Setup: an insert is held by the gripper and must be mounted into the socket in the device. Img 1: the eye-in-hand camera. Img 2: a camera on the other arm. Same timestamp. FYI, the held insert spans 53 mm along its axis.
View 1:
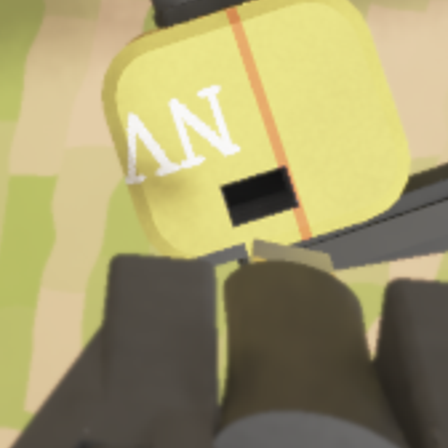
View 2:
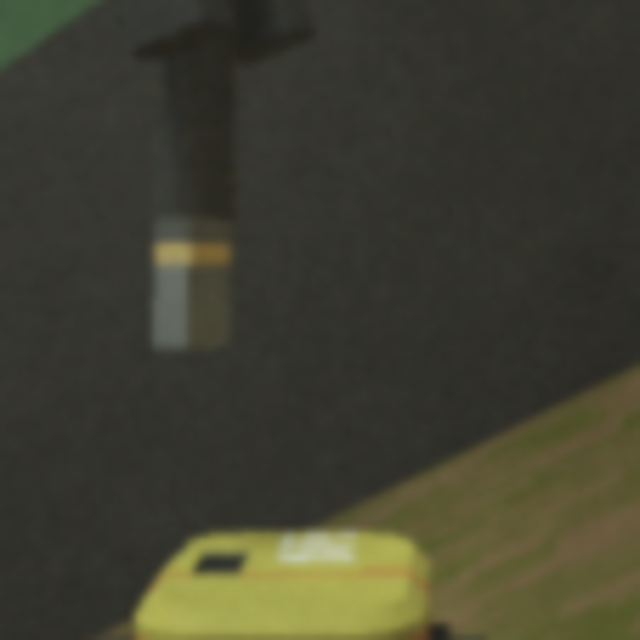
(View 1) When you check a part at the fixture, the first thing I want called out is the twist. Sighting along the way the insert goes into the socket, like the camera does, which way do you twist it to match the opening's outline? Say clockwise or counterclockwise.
counterclockwise
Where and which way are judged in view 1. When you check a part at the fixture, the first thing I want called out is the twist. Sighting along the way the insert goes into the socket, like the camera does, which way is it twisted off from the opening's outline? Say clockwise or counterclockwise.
clockwise
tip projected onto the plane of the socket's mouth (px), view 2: (186, 562)
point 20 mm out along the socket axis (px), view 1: (274, 227)
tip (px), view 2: (190, 347)
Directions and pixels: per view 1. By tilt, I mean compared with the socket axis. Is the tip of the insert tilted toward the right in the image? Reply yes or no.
yes
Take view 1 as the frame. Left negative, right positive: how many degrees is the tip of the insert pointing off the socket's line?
3.8°
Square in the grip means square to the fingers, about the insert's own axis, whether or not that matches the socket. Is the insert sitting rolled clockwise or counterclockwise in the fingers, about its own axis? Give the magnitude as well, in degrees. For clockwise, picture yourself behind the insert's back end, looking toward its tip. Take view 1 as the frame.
6.4° clockwise
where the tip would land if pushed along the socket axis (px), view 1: (267, 226)
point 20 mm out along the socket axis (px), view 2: (223, 369)
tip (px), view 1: (286, 266)
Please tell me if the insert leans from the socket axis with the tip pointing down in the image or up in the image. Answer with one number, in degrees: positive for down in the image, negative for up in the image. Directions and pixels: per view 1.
-1.1
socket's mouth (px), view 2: (220, 563)
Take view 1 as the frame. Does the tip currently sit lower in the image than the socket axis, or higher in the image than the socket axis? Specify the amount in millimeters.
3.5 mm lower
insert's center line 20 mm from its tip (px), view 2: (196, 160)
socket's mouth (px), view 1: (259, 196)
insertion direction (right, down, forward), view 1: [0.09, 0.03, 1.00]
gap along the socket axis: 22.3 mm
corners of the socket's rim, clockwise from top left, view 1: (220, 186), (285, 165), (299, 206), (233, 226)
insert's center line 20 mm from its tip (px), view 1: (294, 321)
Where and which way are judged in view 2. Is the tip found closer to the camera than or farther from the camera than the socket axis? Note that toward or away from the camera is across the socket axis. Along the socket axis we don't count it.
farther
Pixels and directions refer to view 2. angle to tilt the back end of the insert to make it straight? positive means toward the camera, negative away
+3.9°
